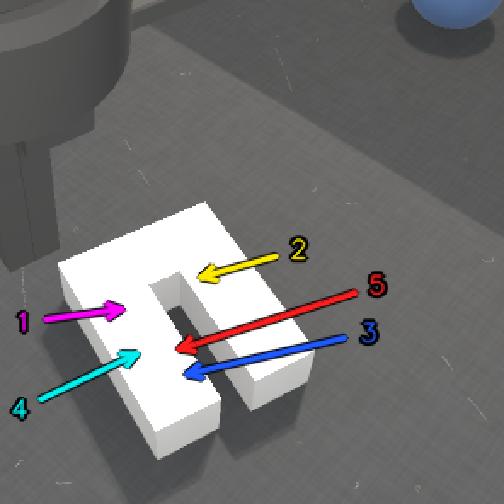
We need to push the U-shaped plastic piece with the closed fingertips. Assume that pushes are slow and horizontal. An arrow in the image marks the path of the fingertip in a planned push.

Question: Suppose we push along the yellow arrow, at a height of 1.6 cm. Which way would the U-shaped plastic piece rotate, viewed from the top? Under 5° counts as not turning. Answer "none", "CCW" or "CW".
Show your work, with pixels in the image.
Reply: The push goes from [275, 256] to [201, 277].
In the image, it goes mostly left.
The center of mass is at [179, 318].
The push's line passes above the center of mass.
Pushing left, above the center of mass, turns it counterclockwise.
Answer: CCW
